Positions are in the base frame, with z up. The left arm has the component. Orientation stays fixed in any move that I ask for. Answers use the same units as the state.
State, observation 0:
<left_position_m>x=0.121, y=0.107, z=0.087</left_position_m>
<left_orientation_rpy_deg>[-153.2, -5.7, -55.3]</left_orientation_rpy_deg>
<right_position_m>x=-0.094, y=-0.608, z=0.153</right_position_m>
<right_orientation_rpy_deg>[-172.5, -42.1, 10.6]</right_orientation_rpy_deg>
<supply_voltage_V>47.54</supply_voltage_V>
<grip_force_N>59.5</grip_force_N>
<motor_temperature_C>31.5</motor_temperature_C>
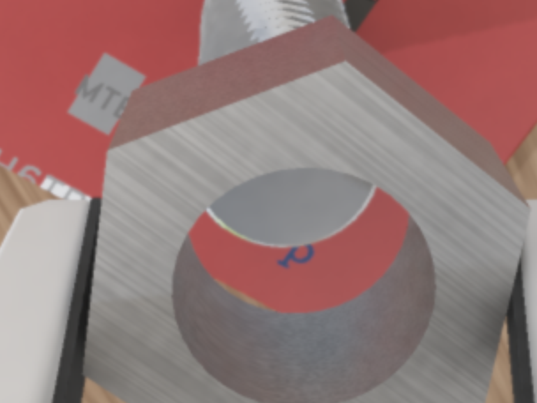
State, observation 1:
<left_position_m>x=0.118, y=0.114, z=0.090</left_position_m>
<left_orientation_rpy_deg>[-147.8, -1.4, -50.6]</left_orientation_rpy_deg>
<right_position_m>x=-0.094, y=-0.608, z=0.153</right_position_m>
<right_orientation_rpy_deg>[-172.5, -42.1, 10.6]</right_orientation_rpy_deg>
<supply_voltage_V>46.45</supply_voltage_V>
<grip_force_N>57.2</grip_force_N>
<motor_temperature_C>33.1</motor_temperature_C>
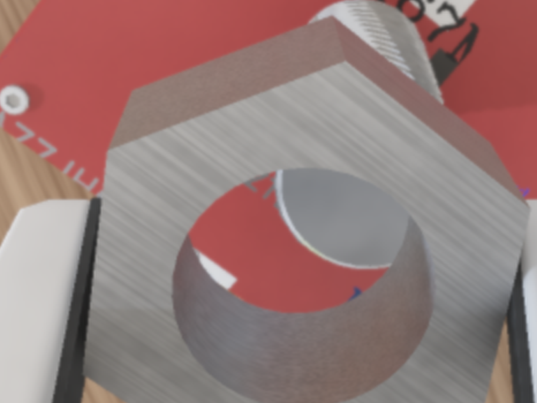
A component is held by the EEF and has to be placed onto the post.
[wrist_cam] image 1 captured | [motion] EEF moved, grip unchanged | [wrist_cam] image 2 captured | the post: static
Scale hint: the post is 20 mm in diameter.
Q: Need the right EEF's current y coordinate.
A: -0.608

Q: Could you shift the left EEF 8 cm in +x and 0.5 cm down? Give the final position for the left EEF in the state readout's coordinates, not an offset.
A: x=0.198, y=0.114, z=0.085

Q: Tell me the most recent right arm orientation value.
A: [-172.5, -42.1, 10.6]
